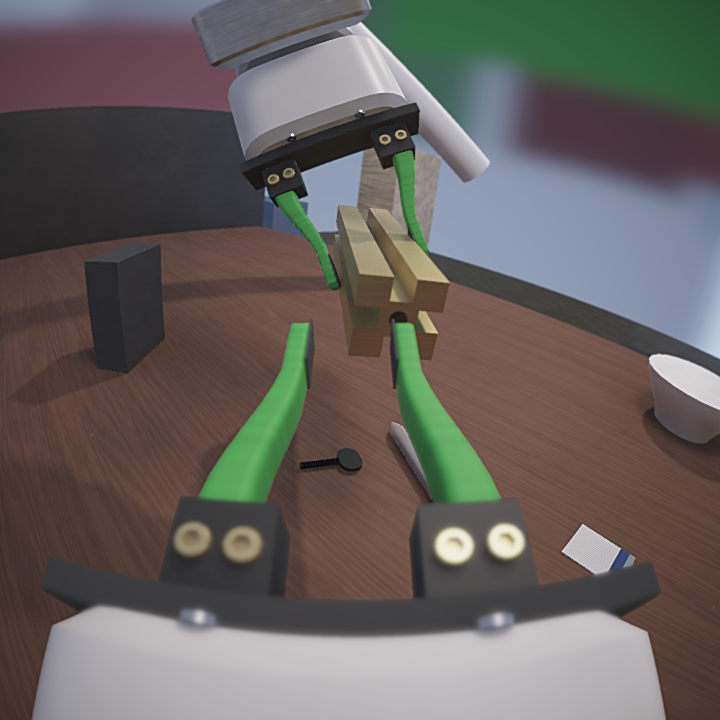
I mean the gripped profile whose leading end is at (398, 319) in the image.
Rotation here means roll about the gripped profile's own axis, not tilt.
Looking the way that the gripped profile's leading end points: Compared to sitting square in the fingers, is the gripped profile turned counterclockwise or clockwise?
counterclockwise
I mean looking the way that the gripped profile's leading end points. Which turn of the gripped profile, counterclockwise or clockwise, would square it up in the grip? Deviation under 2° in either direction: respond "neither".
clockwise
